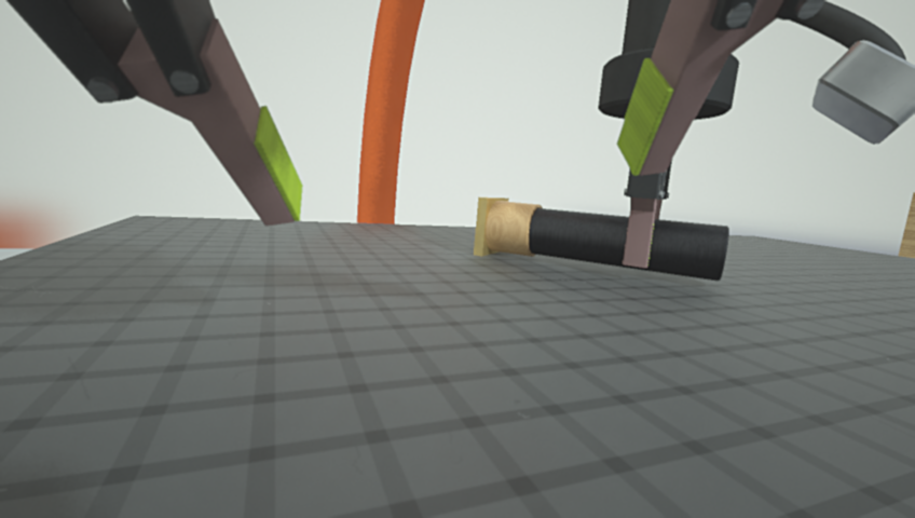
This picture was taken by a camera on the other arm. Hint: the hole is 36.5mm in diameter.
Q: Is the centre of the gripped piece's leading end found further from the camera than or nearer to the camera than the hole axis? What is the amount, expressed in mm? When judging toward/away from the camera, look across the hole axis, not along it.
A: Can't tell exactly from this view: somewhere between 7.0 mm nearer and 5.0 mm further. A closer look or another angle would help.
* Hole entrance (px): (536, 230)
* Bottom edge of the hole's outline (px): (533, 254)
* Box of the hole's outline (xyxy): [528, 207, 543, 254]
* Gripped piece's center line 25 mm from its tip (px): (568, 235)
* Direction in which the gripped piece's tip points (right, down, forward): [-0.87, -0.14, 0.47]
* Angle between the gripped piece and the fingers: 90 degrees
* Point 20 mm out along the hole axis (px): (562, 233)
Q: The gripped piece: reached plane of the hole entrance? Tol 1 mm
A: Yes
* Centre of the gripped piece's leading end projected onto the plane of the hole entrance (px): (536, 231)
